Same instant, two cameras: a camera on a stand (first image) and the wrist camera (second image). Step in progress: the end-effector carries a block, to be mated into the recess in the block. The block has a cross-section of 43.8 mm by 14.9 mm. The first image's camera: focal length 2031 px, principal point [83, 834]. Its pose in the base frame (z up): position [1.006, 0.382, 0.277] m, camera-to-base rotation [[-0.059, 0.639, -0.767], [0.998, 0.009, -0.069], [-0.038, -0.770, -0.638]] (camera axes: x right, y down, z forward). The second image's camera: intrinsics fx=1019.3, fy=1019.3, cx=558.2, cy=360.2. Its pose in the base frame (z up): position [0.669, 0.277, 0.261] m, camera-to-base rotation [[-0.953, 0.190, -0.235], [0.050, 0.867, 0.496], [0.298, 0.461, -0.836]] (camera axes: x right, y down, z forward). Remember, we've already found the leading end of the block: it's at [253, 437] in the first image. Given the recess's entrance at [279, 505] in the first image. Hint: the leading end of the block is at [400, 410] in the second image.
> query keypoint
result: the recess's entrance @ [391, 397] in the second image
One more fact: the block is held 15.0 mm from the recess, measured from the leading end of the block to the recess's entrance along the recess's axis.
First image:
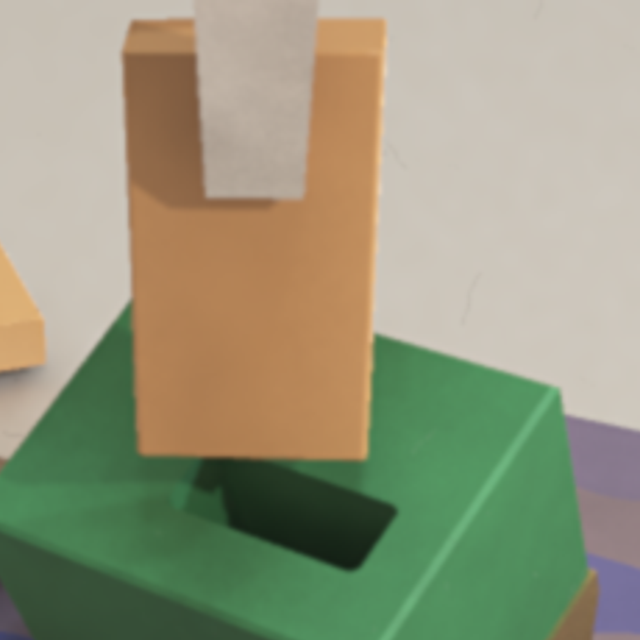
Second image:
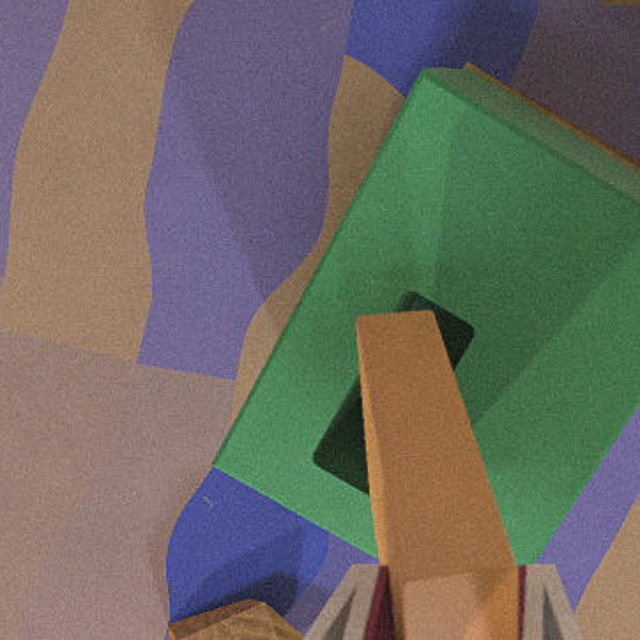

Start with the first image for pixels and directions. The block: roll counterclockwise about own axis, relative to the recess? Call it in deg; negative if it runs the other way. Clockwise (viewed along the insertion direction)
31

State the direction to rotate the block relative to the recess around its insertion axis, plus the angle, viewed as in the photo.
clockwise, 31°

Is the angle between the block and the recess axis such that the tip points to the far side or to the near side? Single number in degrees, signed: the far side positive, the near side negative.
-14

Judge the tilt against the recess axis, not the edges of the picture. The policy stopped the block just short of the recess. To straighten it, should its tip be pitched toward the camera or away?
Its tip should be pitched away from the camera.

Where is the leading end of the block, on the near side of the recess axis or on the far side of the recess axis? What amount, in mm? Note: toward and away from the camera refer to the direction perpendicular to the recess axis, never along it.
5.7 mm to the far side

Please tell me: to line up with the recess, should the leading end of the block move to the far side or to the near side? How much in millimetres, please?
5.7 mm to the near side

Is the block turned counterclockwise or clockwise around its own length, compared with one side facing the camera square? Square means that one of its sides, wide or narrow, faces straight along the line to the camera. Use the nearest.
Clockwise

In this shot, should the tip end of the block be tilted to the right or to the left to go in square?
It should be tilted to the right.

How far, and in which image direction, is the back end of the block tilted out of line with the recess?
17° to the right
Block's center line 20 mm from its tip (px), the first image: [253, 344]
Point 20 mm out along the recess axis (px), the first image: [257, 440]
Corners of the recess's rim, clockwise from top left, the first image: [209, 440], [402, 507], [355, 575], [163, 503]
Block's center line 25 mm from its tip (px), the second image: [416, 480]
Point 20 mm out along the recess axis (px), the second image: [368, 428]
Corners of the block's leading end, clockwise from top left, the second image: [355, 315], [433, 309], [441, 495], [370, 504]
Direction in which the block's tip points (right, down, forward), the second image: [-0.24, -0.46, 0.85]
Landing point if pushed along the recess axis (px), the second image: [415, 388]
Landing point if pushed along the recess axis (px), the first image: [270, 485]

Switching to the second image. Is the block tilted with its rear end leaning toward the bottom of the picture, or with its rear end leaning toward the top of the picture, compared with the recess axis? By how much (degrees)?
12° down

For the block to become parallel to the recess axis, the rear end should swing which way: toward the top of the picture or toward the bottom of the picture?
Up
